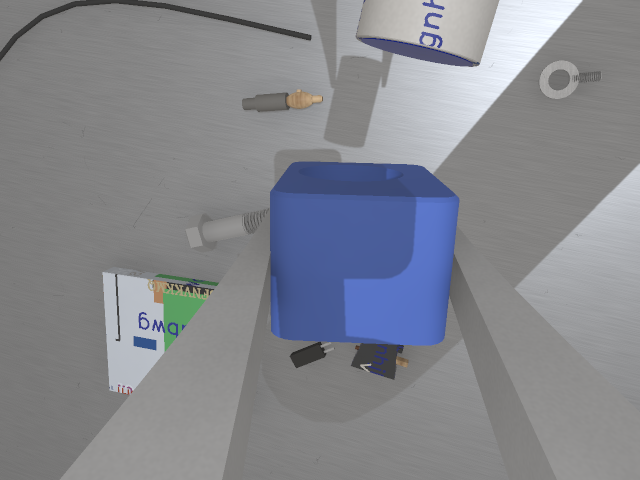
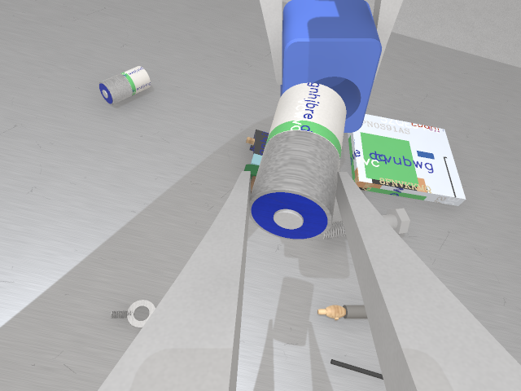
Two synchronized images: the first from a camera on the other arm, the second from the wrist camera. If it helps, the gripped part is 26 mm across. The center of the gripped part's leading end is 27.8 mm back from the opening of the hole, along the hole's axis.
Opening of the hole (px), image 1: (350, 172)
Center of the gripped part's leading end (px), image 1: (416, 53)
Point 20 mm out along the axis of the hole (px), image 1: (354, 91)
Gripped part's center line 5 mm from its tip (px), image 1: (422, 27)
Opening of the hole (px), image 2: (330, 101)
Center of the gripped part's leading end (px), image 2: (311, 111)
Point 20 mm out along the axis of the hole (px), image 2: (334, 132)
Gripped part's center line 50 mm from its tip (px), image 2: (288, 217)
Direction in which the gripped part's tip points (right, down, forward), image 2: [0.22, -0.77, 0.60]
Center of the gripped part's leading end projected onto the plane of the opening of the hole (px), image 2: (307, 67)
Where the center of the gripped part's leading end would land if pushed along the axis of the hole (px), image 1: (406, 186)
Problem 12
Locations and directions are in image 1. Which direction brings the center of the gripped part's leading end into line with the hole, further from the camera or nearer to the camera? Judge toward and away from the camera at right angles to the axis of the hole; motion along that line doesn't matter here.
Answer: Further
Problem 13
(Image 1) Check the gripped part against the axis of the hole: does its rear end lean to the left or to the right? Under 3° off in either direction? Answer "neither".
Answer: Right
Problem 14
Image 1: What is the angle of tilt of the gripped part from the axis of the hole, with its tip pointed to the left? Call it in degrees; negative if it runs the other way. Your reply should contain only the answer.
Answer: 11
